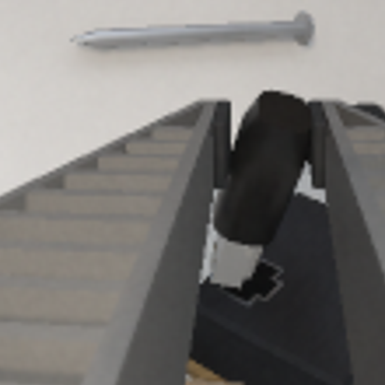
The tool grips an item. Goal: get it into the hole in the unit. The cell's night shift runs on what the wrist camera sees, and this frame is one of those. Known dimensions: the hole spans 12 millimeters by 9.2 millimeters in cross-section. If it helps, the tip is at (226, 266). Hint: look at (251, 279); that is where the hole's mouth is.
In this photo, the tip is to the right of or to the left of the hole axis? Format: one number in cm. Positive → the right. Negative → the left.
-0.55

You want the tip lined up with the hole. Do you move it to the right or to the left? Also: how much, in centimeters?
0.55 cm right

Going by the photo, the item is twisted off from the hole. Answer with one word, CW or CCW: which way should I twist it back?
CW

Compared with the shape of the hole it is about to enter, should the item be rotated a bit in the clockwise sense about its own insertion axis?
Yes

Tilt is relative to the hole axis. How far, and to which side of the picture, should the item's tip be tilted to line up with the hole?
16° to the right

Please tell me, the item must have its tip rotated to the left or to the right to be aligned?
To the right.
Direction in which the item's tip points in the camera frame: [-0.28, 0.80, 0.53]
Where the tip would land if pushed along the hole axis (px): (226, 271)
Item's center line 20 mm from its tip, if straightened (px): (222, 199)
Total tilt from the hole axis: 16°
